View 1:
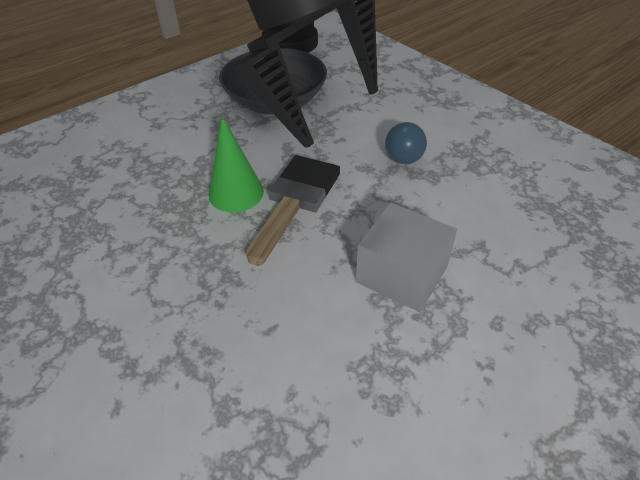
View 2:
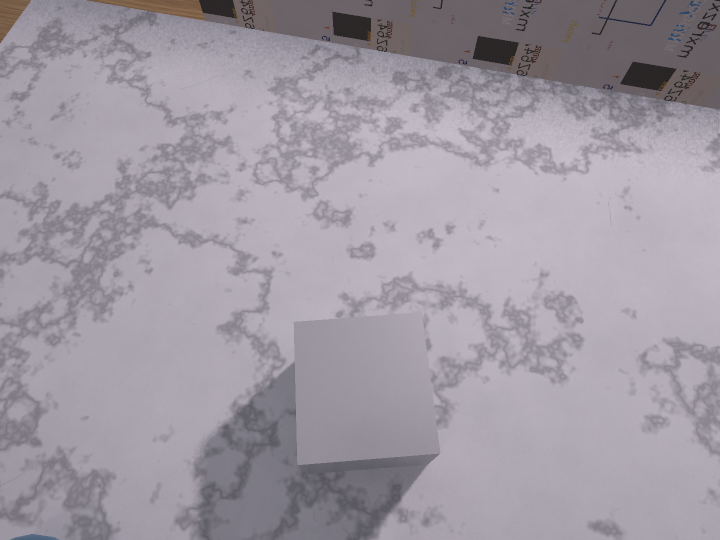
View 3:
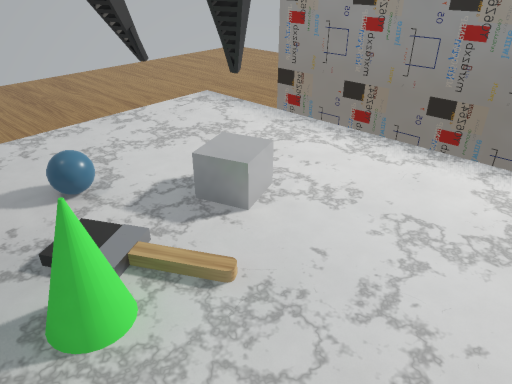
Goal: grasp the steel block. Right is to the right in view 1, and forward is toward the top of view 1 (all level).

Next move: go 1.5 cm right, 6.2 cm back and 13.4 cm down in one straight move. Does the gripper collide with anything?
Yes
